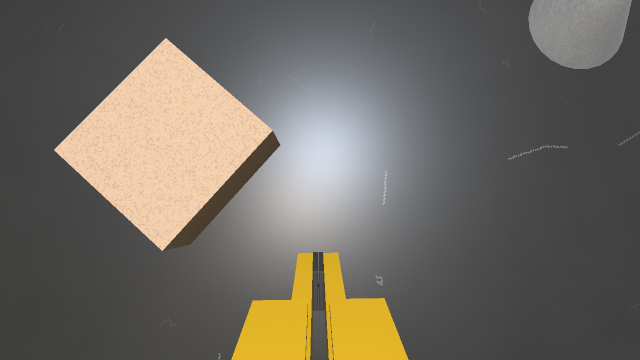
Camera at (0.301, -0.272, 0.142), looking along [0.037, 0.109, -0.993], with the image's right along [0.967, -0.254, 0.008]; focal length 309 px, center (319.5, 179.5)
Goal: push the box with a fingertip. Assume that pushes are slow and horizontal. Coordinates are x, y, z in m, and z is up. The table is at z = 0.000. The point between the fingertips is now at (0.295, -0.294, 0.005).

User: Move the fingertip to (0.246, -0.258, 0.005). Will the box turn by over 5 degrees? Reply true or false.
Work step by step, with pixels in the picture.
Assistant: The push goes from (318, 268) to (188, 217).
In the picture, it goes mostly left.
The center of mass is at (178, 147). Projected to the push's height, it's at (186, 151).
The push's line passes below the center of mass.
Pushing left, below the center of mass, turns it clockwise.
Answer: true
